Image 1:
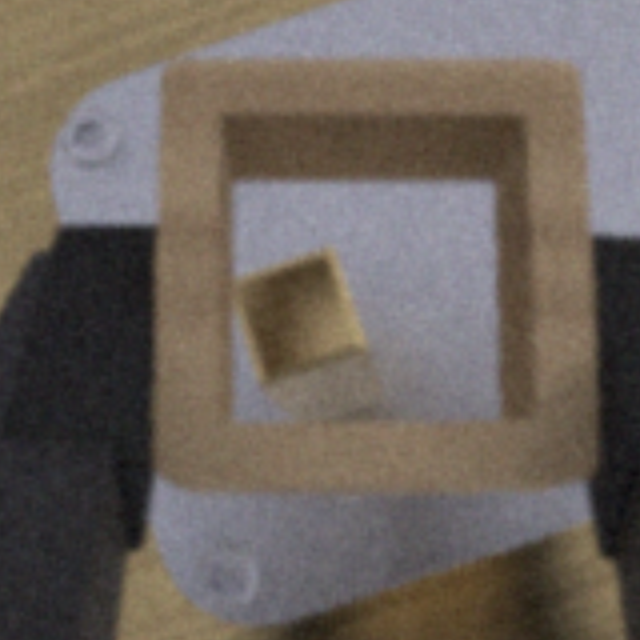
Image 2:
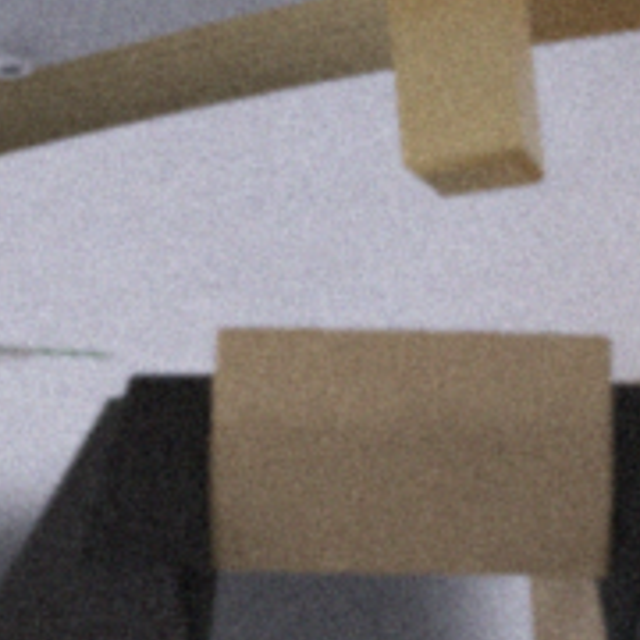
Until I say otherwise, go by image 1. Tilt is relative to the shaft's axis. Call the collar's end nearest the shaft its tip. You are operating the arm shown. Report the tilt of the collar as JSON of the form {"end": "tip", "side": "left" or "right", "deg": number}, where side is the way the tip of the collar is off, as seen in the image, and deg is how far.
{"end": "tip", "side": "left", "deg": 5}
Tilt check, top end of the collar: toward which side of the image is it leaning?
Right
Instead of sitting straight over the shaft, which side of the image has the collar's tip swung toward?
Left
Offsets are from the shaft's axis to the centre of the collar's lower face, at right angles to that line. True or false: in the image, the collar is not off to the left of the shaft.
True
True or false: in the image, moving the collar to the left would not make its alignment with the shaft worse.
True
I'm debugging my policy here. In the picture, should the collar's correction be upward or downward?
Upward
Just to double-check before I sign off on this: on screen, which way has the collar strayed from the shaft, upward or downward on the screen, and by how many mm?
Downward, 1.8 mm
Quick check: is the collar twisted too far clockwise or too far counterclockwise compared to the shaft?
clockwise
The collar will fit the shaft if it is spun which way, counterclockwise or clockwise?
counterclockwise
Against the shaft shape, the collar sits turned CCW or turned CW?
CW
